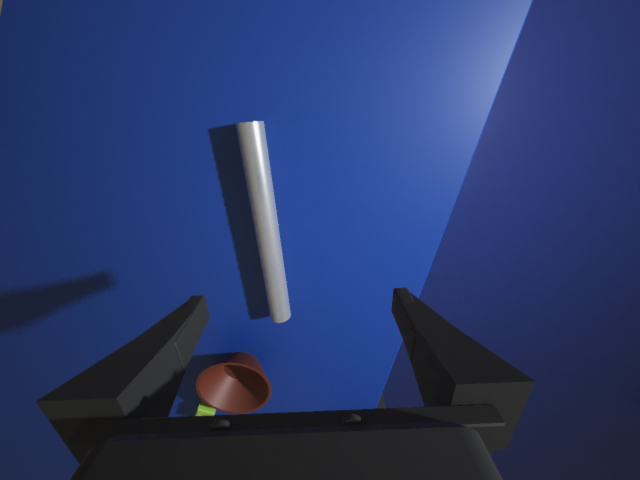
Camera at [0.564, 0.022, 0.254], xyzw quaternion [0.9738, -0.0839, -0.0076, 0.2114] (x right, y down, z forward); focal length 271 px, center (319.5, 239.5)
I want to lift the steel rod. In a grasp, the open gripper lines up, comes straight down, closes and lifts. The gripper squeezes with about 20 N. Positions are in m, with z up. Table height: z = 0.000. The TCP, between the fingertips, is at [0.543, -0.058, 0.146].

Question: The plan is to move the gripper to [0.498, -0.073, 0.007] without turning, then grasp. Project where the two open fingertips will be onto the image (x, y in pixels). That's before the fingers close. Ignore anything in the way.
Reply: [220, 235] and [311, 231]

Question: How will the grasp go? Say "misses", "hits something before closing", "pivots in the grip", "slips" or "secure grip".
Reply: secure grip

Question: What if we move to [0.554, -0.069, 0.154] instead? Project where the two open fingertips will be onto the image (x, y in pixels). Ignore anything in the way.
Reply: [231, 332] and [420, 325]

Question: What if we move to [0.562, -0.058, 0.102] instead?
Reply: [262, 258] and [404, 252]

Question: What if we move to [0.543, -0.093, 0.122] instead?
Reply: [240, 326] and [385, 320]

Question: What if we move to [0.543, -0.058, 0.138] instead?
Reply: [213, 296] and [387, 289]
